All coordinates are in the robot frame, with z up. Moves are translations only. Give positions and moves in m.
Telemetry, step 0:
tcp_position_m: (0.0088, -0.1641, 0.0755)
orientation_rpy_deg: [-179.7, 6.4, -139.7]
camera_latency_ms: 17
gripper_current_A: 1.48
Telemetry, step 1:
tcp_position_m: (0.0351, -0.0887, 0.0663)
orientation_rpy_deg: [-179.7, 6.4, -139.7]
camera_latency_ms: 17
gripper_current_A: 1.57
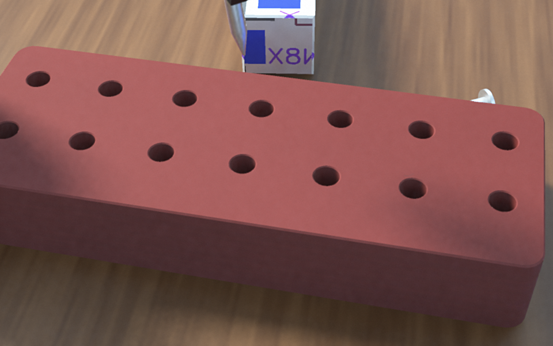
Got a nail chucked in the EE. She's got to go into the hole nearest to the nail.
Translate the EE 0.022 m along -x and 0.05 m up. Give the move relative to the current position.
(-0.0220, 0.0000, 0.0500)

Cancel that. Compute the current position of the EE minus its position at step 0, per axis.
(0.0263, 0.0754, -0.0092)

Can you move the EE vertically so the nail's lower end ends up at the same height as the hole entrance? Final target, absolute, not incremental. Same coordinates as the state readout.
(0.0351, -0.0887, 0.0385)
